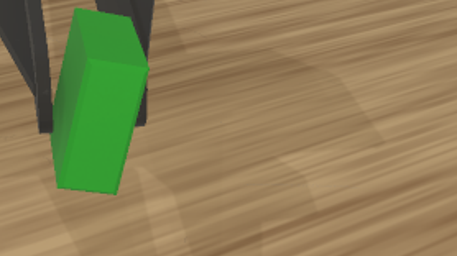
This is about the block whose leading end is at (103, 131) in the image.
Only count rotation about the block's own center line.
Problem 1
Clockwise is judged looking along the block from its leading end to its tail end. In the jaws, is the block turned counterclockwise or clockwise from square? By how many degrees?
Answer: Clockwise, 14 degrees
